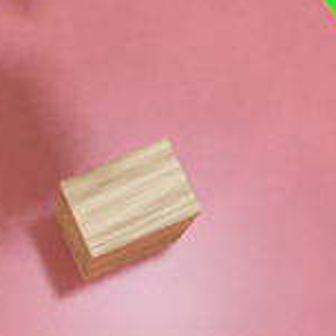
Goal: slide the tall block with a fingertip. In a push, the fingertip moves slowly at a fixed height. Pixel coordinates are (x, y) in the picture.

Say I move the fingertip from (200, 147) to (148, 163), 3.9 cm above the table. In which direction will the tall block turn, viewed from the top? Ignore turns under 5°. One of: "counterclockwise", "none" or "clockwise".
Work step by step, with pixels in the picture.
In the picture, it goes mostly left.
The center of mass is at (122, 214).
The push's line passes above the center of mass.
Pushing left, above the center of mass, turns it counterclockwise.
Answer: counterclockwise
